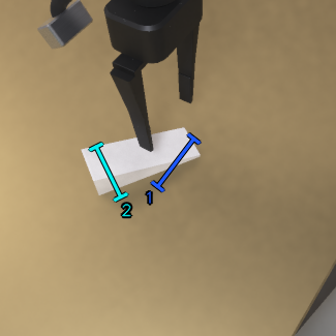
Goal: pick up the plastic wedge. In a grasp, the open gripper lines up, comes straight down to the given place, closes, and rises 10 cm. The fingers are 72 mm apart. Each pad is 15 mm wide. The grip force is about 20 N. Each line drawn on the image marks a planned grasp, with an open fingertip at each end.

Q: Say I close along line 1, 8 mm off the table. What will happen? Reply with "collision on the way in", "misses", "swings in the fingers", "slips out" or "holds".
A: slips out
